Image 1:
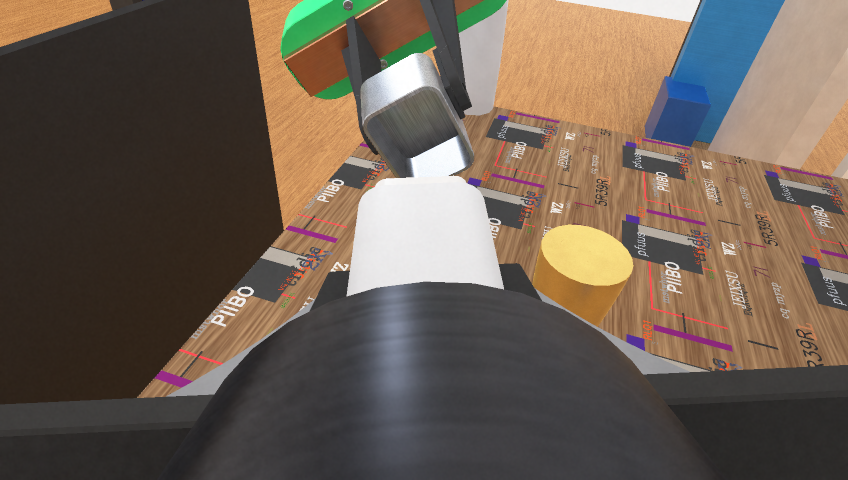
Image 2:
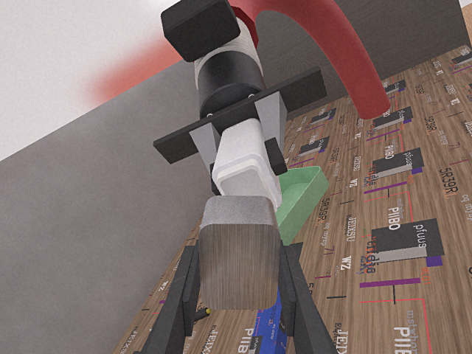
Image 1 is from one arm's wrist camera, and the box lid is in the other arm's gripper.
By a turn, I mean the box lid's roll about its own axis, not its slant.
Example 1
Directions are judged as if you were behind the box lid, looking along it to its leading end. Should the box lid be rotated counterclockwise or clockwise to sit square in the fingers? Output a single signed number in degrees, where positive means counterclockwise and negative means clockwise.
0.3
